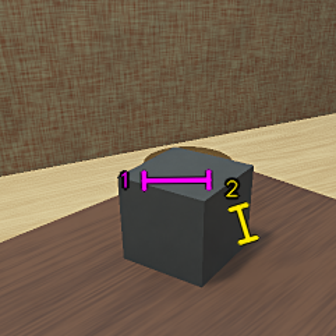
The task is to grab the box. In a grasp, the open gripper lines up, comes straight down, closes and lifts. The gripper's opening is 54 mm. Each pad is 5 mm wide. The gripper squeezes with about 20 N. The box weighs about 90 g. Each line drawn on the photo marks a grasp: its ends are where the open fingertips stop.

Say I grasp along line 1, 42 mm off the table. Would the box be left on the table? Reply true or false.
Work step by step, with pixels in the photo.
Open fingertips: (144, 180) and (208, 179)
Way in: clear.
The fingers overlap it by 27 mm from their tips.
They meet a corner or a slope.
That's too steep for friction to hold.
Answer: true
